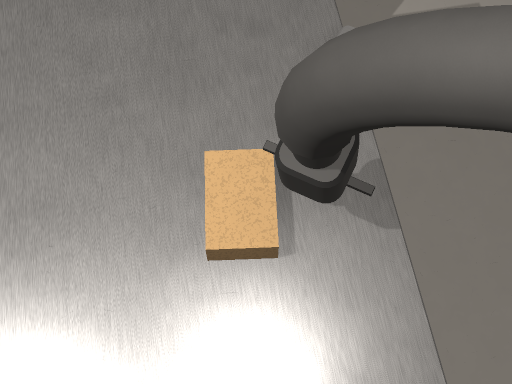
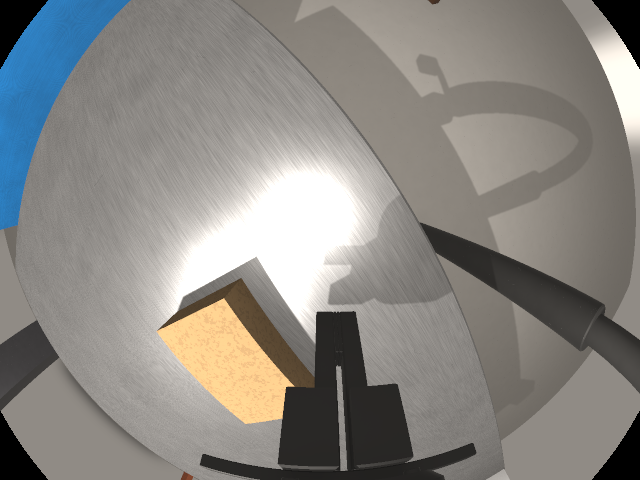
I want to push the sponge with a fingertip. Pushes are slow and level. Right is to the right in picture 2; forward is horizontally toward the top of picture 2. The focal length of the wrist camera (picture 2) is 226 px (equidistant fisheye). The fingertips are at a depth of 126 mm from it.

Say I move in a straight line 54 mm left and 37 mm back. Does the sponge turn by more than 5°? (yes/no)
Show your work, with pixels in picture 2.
The push goes from [335, 319] to [254, 361].
In picture 2, it goes mostly left.
The center of mass is at [241, 364].
The push's line passes through the center of mass.
Pushing left, through the center of mass, slides it with almost no turn.
Answer: no

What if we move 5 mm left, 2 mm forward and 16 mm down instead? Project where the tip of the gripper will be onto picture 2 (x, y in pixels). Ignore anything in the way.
[325, 304]

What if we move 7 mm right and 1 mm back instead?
[346, 321]
